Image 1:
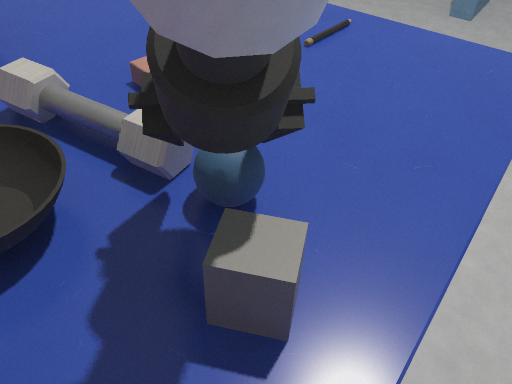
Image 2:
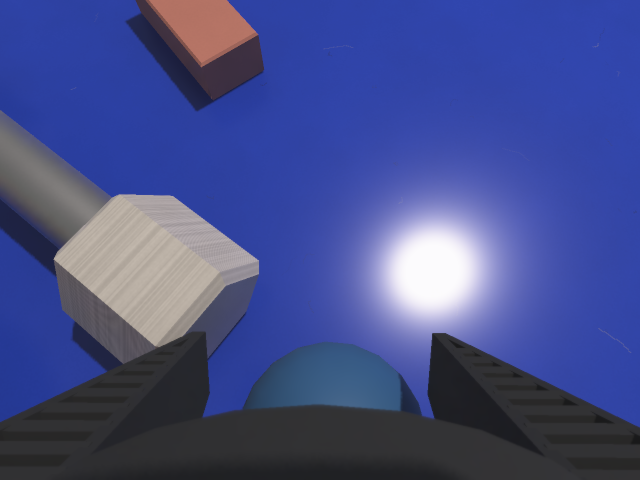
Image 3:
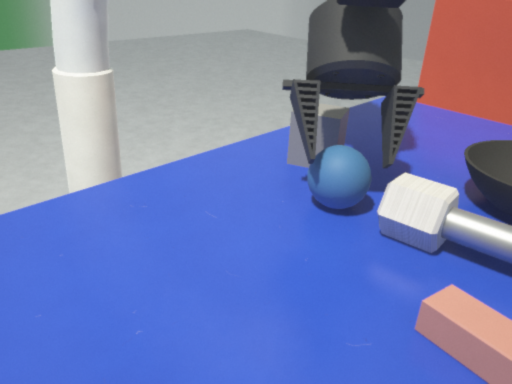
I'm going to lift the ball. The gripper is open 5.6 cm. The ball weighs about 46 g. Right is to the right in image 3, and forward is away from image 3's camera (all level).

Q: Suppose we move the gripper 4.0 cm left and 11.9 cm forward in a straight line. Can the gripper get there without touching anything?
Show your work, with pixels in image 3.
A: Path of the gripper's tip: [349, 163] to [289, 115]
Height above the table: 4.6 cm to 4.6 cm
After 7.2 cm, a finger hits the block at [340, 118].
Answer: No.
